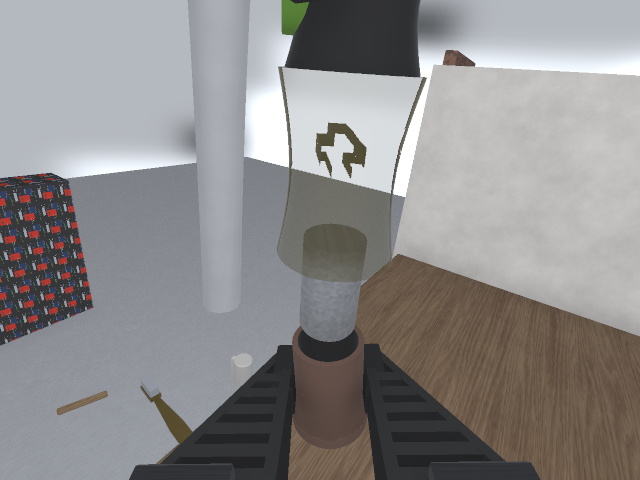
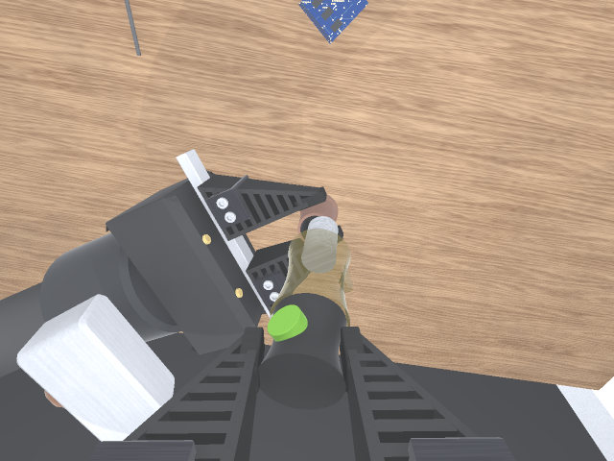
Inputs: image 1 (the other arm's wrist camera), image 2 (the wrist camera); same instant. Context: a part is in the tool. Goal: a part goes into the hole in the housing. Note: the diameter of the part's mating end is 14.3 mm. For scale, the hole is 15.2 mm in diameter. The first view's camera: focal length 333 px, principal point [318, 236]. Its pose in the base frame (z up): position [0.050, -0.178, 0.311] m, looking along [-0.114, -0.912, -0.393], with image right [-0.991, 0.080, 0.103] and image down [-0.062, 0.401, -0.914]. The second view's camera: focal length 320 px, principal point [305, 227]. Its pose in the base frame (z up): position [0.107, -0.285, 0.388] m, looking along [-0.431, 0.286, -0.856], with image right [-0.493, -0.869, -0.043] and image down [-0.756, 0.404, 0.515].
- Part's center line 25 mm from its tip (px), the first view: [335, 236]
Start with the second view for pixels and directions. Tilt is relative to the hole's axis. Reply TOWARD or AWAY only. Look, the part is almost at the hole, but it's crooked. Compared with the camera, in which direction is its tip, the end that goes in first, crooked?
TOWARD
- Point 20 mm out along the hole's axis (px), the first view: [326, 269]
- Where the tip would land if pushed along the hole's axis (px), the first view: [327, 328]
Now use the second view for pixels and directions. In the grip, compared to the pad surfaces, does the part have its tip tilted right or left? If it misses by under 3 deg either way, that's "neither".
Right
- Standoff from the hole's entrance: 0.002 m
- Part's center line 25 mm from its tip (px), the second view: [318, 259]
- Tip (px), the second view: [323, 228]
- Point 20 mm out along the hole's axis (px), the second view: [312, 249]
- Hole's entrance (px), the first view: [328, 339]
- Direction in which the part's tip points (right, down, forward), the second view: [0.12, -0.51, 0.85]
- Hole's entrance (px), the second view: [315, 230]
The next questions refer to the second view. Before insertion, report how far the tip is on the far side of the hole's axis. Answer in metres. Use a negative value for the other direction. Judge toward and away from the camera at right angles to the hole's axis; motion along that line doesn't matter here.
-0.002
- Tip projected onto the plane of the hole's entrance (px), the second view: [323, 227]
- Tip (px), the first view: [326, 322]
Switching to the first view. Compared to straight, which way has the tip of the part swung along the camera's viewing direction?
Away from the camera
